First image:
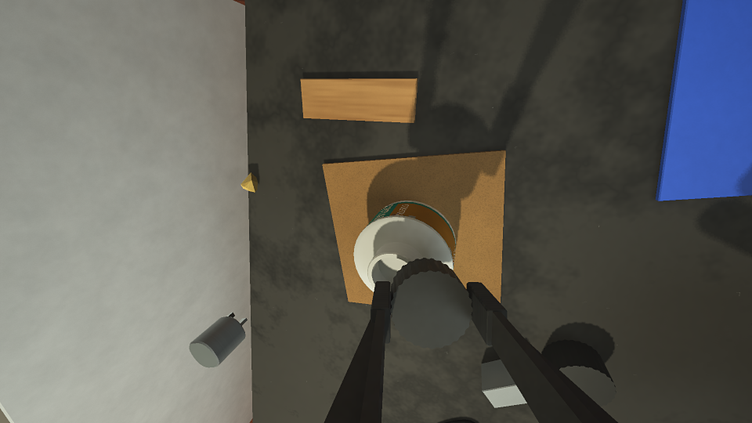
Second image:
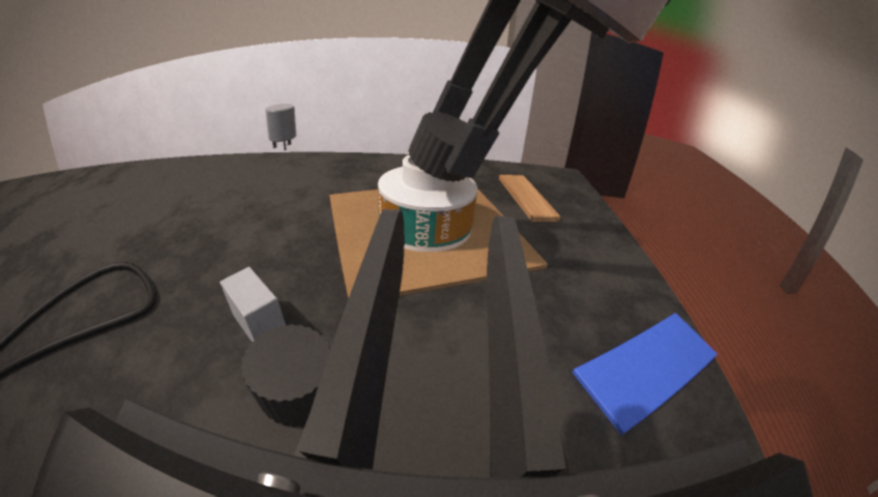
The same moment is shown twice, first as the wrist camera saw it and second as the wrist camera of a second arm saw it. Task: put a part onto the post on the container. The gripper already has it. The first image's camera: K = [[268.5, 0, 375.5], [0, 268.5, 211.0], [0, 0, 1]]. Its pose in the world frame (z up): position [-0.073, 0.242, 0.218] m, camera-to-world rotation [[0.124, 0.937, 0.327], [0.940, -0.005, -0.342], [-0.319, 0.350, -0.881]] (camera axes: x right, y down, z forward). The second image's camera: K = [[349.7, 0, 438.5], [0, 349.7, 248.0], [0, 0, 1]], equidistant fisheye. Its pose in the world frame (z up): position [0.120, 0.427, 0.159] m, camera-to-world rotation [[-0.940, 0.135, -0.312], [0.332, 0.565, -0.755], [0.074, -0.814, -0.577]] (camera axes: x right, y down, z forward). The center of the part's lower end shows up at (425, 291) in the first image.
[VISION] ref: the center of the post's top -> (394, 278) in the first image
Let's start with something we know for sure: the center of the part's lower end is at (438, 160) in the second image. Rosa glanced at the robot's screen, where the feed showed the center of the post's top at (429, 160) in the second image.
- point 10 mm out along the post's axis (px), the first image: (390, 286)
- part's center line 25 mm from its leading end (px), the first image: (430, 309)
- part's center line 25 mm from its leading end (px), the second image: (453, 131)
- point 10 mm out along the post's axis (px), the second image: (430, 148)
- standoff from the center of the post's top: 9.4 mm
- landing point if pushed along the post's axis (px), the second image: (437, 172)
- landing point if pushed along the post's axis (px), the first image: (427, 283)
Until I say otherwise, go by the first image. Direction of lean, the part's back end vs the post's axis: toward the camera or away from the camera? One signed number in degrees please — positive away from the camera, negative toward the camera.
-19
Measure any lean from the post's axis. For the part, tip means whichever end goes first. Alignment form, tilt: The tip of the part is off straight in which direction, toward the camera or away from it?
The tip is off straight by 19° away from the camera.
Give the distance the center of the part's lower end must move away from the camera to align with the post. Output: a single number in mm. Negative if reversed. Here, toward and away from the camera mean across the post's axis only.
6.8
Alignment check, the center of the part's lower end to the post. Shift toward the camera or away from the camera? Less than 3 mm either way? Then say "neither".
away
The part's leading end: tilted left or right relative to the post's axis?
left
